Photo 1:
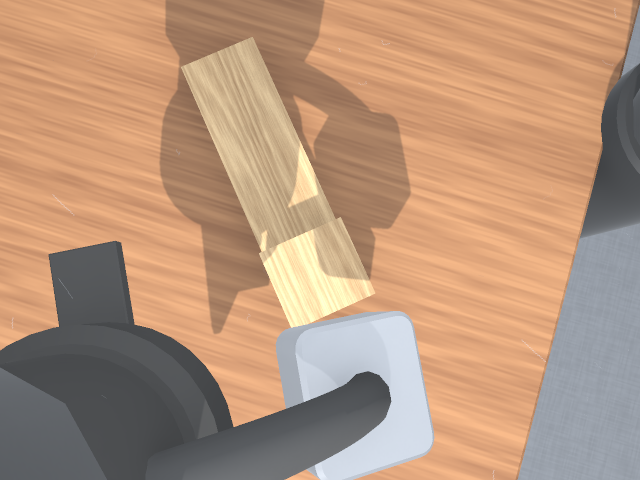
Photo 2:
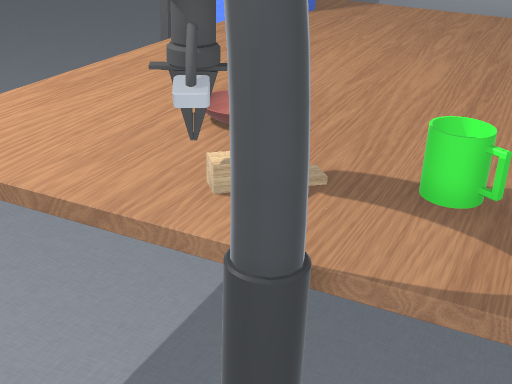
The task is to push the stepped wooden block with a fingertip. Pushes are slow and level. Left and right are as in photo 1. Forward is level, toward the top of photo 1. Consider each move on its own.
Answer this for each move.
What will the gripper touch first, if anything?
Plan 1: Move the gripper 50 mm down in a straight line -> The table
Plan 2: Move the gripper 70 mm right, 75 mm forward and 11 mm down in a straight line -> The stepped wooden block
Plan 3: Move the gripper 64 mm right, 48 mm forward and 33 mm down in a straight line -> The stepped wooden block
